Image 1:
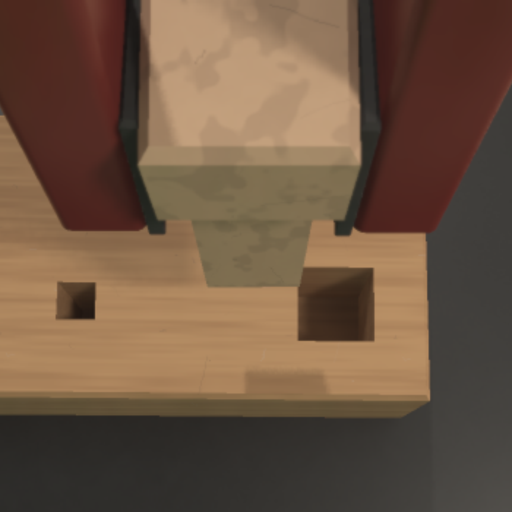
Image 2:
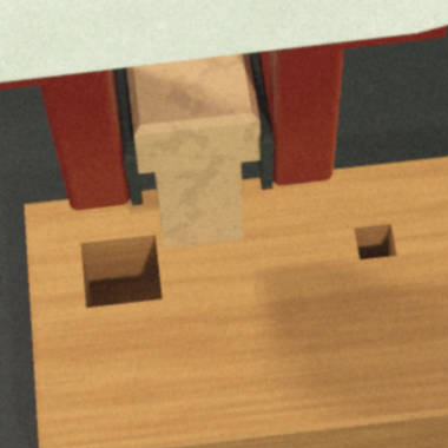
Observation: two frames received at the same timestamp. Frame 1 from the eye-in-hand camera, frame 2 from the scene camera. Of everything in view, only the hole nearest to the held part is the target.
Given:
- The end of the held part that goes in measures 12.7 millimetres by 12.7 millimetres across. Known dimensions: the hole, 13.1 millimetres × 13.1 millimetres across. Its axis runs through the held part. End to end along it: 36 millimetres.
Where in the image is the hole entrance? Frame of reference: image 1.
(336, 304)
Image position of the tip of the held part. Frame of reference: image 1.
(253, 242)
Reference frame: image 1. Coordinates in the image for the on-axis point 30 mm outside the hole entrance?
(371, 221)
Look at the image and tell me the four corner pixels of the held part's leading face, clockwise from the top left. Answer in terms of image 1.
(207, 199), (298, 199), (299, 287), (207, 287)
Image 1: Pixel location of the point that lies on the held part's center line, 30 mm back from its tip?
(250, 98)
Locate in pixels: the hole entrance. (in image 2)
(121, 270)
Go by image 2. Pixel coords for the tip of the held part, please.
(199, 211)
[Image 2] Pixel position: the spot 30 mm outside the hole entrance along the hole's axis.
(103, 173)
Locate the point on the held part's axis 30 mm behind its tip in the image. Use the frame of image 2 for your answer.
(191, 98)
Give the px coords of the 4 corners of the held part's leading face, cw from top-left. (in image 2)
(156, 183), (233, 174), (242, 239), (163, 248)
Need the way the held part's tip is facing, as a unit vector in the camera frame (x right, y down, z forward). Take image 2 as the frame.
[0.02, 0.51, 0.86]
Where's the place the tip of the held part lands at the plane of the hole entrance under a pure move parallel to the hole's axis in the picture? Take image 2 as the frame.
(204, 271)
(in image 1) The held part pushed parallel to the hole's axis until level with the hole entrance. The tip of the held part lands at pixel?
(253, 291)
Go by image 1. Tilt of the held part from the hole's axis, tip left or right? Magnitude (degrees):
Right, 1 degree
